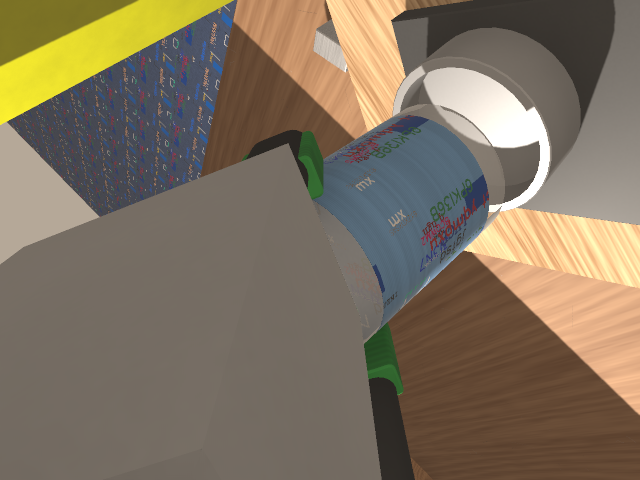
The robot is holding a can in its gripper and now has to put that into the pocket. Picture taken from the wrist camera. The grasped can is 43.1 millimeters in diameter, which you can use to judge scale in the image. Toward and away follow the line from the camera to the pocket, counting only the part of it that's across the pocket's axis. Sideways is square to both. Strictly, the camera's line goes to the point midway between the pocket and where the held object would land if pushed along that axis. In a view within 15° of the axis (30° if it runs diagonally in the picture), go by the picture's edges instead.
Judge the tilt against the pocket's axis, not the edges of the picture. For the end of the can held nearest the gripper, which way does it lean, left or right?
left
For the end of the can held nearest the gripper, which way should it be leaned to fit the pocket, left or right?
right
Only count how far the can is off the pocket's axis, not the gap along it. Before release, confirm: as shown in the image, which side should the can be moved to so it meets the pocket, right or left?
Left
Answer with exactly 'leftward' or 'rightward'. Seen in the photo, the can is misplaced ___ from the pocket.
rightward
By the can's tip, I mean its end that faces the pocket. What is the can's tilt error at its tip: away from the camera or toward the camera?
The tip is off by 4° away from the camera.
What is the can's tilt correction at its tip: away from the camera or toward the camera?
The tip needs 4° toward the camera.
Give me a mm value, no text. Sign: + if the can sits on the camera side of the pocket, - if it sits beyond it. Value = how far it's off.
2.4
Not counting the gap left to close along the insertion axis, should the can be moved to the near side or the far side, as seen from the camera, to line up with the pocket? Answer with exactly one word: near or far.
far
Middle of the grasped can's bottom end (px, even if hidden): (442, 170)
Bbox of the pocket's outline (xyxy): [399, 67, 540, 205]
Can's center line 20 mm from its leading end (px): (402, 200)
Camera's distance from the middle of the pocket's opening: 18.1 cm
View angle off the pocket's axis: 43°
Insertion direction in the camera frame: [0.64, -0.60, 0.48]
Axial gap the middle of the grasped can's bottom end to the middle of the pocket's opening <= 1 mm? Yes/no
No
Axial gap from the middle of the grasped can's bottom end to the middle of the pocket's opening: 17.7 mm
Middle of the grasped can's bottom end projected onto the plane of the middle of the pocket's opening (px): (471, 140)
